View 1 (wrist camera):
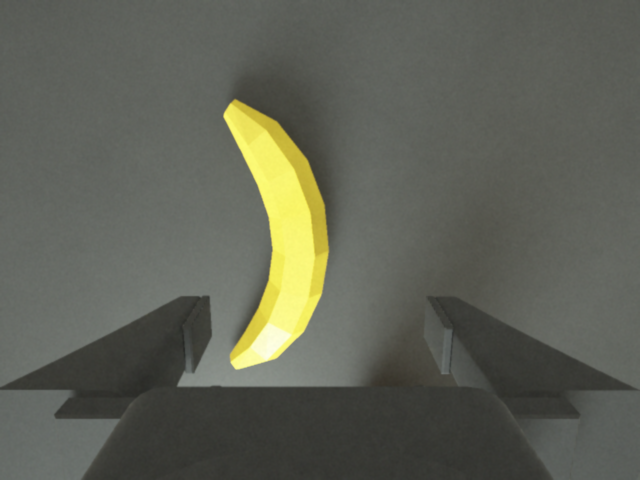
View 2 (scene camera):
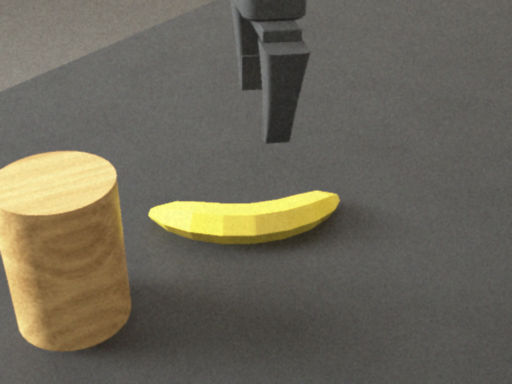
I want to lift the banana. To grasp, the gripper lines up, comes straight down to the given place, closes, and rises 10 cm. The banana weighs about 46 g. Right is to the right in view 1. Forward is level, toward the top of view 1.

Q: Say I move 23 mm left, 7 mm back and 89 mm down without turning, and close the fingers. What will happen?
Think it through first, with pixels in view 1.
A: Open fingertips: (204, 253) and (336, 254)
Their height above the table: 6 mm
Way in: clear.
The fingers overlap it by 16 mm from their tips.
Width at the pads: 27 mm
Once gripped, the pads press on it about 5° from head-on.
Weight: about 46 g
Center of mass: (284, 248), 8 mm horizontally from the middle of where it's gripped
The pads can hold that.
Answer: It's held firmly, and lifts cleanly.

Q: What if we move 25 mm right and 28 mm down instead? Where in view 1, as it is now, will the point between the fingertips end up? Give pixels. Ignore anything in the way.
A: (387, 283)

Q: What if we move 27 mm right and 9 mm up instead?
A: (412, 328)

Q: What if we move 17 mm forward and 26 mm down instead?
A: (318, 237)

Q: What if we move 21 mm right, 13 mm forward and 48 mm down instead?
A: (372, 235)
